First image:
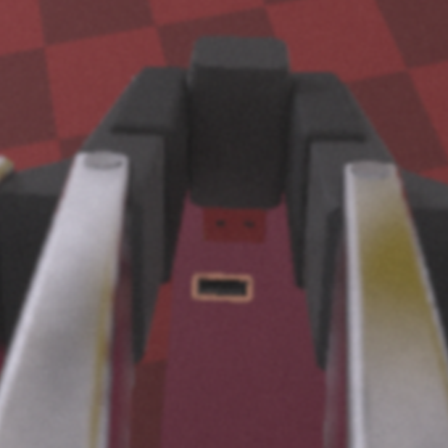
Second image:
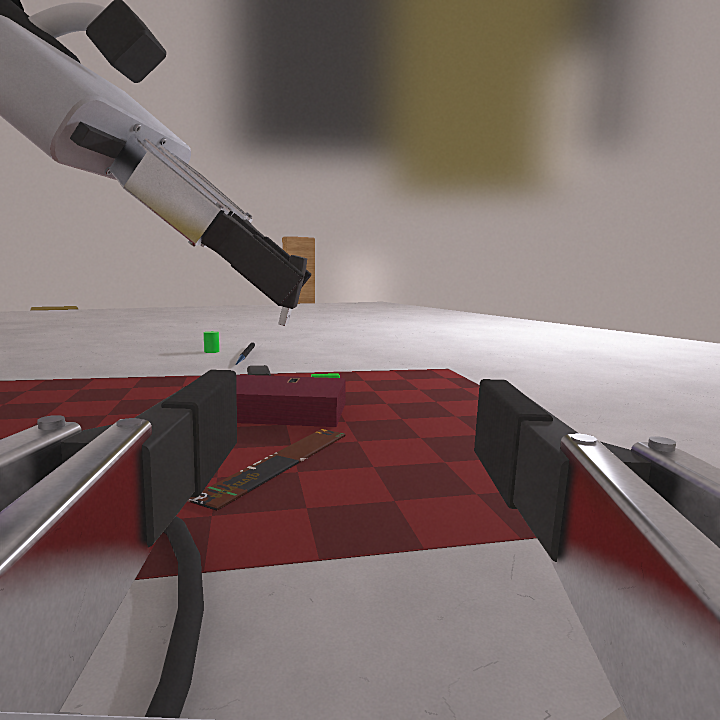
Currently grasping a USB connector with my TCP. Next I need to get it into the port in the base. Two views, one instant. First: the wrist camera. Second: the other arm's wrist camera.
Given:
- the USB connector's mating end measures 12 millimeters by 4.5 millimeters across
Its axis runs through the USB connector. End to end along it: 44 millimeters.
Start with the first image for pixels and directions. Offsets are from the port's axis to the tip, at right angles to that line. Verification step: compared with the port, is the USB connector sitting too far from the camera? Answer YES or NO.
NO

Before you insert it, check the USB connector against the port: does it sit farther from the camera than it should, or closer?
Closer

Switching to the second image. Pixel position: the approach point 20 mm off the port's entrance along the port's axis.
x=293, y=350

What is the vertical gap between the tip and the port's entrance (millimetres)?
37.6 mm

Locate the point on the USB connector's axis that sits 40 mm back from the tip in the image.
x=297, y=263

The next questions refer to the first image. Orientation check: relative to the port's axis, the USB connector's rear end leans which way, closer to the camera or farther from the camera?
farther

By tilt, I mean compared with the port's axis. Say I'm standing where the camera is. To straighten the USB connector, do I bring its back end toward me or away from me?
Toward

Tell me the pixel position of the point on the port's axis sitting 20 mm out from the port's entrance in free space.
x=221, y=248

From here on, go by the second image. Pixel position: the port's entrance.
x=293, y=380

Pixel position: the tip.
x=283, y=324

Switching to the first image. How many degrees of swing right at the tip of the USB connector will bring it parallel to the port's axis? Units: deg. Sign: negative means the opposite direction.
+1

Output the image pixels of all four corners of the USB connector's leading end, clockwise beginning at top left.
x=204, y=225, x=265, y=227, x=265, y=244, x=203, y=242

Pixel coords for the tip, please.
x=234, y=234

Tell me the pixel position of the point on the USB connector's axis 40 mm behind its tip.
x=240, y=71

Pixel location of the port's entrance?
x=222, y=287

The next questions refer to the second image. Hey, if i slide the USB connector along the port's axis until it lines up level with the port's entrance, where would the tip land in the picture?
x=284, y=381

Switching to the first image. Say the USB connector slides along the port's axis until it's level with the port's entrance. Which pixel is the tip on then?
x=233, y=310

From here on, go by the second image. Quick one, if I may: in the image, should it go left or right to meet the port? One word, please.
right

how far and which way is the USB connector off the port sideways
6.3 mm left
